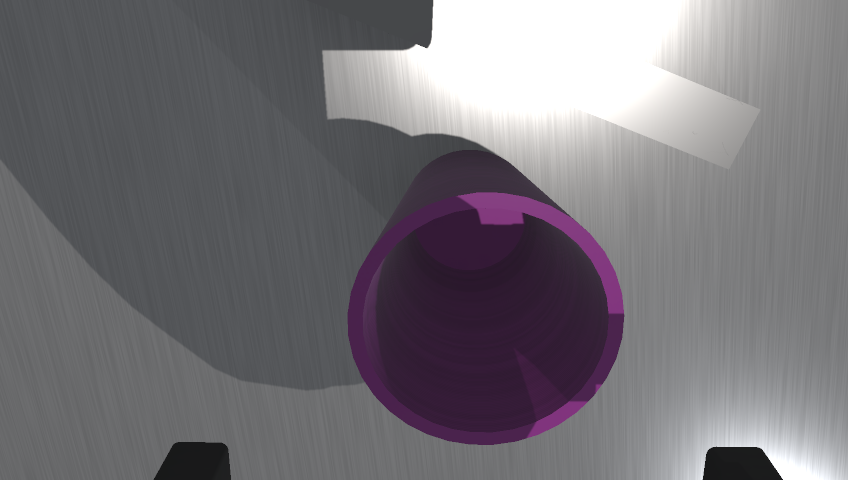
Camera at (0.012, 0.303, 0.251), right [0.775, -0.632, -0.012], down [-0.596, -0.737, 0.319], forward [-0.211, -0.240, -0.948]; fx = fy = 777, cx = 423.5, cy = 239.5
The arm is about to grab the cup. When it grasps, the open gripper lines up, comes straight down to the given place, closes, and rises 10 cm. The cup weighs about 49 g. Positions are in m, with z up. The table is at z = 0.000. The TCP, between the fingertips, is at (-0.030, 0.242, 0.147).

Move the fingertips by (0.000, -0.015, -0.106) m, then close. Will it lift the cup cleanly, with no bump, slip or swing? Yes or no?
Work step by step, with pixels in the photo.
Open fingertips: (356, 285) and (611, 286)
Their height above the table: 0.041 m
Way in: clear.
The fingers overlap it by 0.048 m from their tips.
Width at the pads: 0.060 m
Once gripped, the pads press on it about 10° from head-on.
Weight: about 49 g
Center of mass: (475, 257), 0.010 m horizontally from the middle of where it's gripped
The pads can hold that.
Answer: Yes

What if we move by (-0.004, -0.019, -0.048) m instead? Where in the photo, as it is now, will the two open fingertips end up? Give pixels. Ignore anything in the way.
(330, 405) and (663, 408)

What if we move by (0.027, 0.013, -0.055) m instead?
(342, 206) and (691, 208)
